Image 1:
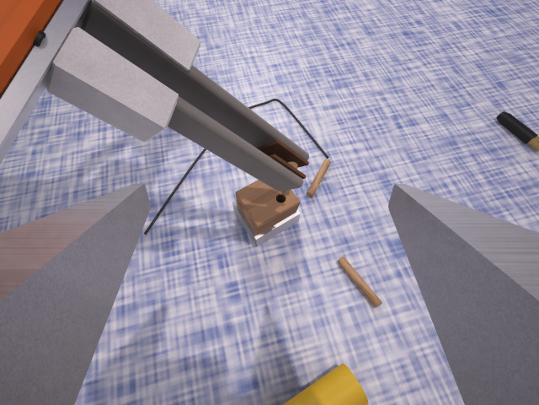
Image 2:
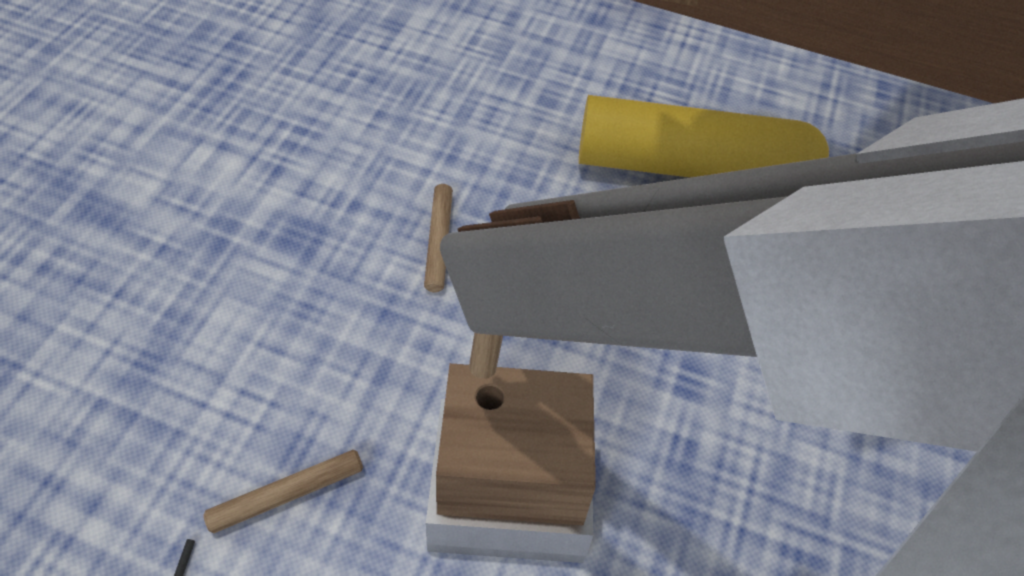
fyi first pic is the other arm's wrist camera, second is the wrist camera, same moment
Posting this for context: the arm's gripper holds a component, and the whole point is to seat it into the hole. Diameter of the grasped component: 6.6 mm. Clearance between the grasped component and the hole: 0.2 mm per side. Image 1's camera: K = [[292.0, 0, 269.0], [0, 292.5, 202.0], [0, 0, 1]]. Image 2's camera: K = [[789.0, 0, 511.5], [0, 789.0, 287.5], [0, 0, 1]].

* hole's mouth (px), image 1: (280,198)
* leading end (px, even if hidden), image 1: (285,191)
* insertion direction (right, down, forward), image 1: [-0.06, 0.40, 0.92]
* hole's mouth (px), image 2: (490,396)
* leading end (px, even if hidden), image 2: (482,369)
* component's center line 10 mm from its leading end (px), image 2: (487,342)
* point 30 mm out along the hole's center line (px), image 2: (496,322)
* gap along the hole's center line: 10.3 mm
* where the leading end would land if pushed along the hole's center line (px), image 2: (480,393)
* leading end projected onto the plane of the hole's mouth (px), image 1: (284,197)

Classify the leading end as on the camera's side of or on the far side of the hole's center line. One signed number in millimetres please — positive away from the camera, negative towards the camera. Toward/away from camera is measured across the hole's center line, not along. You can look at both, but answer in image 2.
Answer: 0.8

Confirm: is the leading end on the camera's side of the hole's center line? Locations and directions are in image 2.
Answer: no

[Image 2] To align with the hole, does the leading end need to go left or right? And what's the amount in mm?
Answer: 2.4 mm right

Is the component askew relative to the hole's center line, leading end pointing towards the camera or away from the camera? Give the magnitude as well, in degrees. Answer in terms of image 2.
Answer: 4 deg towards

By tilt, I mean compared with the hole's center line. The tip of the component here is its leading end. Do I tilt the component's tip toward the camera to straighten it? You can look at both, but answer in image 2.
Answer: No.

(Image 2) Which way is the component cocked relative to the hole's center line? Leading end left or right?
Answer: left

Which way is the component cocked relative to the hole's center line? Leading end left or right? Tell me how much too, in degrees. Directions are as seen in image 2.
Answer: 4 deg left
